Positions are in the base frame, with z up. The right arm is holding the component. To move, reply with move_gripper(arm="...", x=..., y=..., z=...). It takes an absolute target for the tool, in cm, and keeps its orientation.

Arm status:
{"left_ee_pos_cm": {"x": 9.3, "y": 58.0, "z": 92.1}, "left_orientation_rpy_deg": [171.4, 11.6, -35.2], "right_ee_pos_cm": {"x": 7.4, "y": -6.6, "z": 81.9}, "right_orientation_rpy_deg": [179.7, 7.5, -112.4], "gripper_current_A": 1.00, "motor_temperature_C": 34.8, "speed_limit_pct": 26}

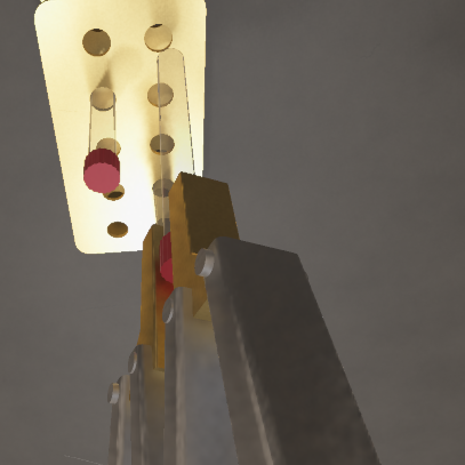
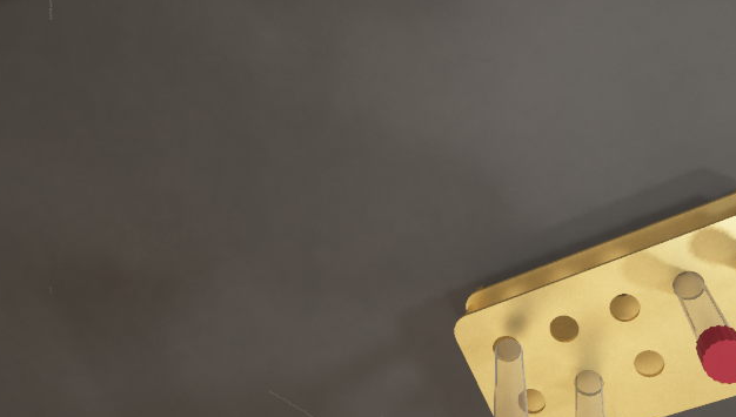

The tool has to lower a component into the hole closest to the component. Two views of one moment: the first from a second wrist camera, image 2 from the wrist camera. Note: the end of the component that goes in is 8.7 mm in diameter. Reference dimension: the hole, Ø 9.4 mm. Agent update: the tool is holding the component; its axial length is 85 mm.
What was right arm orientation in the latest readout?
[179.7, 7.5, -112.4]
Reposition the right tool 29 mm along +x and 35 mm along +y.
move_gripper(arm="right", x=10.3, y=-3.1, z=81.9)
